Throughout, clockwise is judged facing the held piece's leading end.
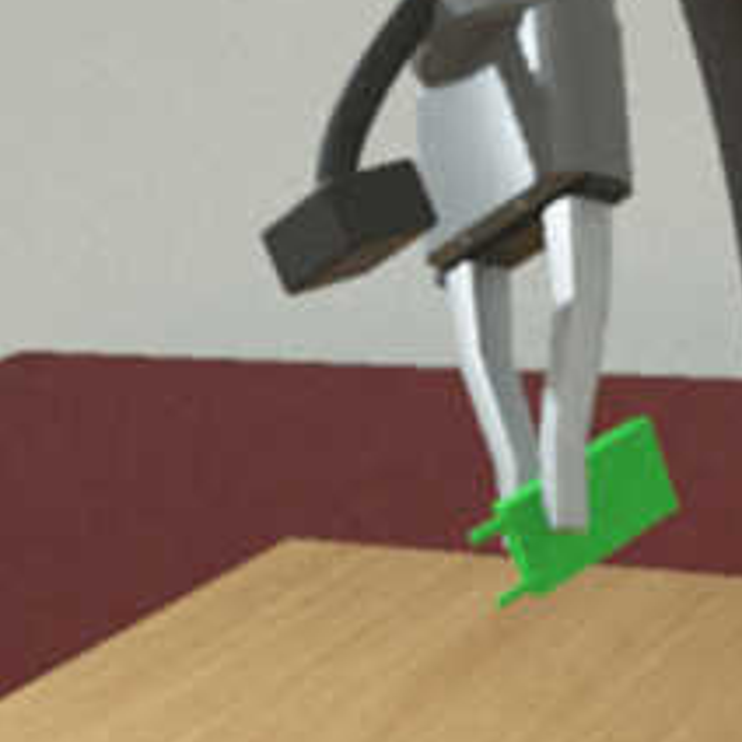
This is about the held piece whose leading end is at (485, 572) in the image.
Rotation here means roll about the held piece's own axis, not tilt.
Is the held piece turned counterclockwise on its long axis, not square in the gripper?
no
